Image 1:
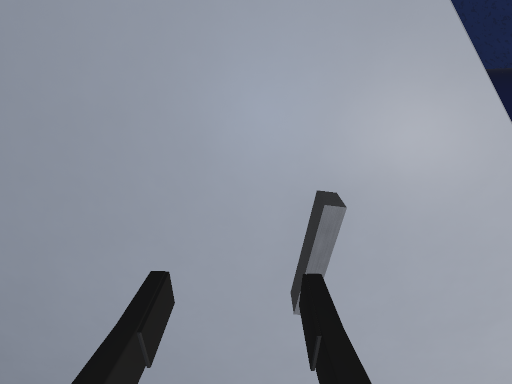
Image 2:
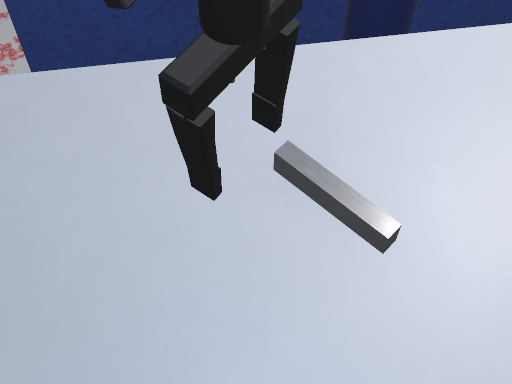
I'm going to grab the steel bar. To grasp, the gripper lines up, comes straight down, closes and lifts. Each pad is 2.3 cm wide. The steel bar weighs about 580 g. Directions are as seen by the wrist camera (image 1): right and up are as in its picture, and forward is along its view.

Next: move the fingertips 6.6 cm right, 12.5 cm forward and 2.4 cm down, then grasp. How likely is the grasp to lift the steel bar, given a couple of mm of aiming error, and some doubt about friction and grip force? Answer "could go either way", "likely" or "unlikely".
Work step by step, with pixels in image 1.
Open fingertips: (275, 263) and (340, 264)
Their height above the table: 0.7 cm
Way in: clear.
The fingers overlap it by 2.2 cm from their tips.
Width at the pads: 2.1 cm
Once gripped, the pads press on it head-on.
Weight: about 580 g
Center of mass: (313, 257), 1.5 cm horizontally from the middle of where it's gripped
The pads can hold that.
Answer: likely
